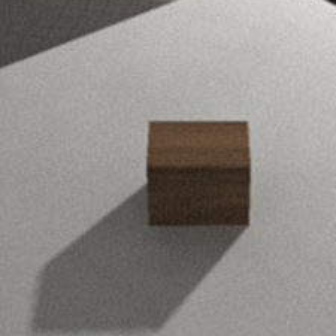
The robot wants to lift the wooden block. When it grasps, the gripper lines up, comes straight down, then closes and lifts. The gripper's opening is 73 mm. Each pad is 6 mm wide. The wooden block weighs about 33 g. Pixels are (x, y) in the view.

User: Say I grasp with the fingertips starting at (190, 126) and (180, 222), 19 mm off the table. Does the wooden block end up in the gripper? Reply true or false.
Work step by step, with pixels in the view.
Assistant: Way in: clear.
The fingers overlap it by 14 mm from their tips.
Width at the pads: 35 mm
Once gripped, the pads press on it head-on.
Weight: about 33 g
Center of mass: (198, 173), 6 mm horizontally from the middle of where it's gripped
The pads can hold that.
Answer: true
